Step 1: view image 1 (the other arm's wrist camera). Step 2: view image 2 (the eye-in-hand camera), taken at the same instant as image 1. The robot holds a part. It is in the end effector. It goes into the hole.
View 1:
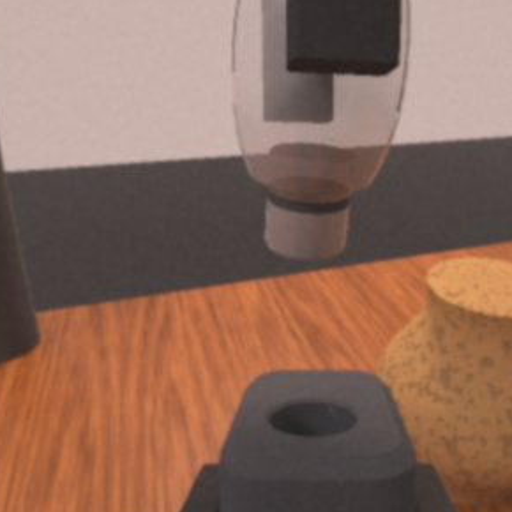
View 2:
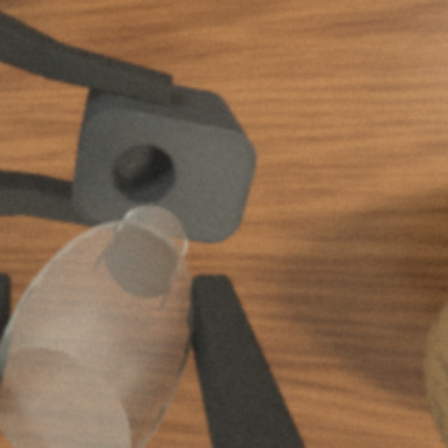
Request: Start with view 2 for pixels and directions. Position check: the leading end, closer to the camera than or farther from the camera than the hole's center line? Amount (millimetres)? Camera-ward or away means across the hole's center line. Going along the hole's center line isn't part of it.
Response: Closer, 1.1 mm
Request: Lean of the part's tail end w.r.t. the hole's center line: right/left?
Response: Left
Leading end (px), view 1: [305, 243]
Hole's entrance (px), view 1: [313, 415]
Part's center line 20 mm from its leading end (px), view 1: [316, 101]
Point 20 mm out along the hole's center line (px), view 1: [313, 282]
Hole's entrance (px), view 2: [144, 175]
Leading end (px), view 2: [154, 236]
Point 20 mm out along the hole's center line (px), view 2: [151, 224]
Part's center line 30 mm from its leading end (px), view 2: [85, 364]
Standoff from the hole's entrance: 25.8 mm
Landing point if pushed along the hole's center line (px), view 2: [144, 170]
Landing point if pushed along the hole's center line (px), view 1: [305, 415]
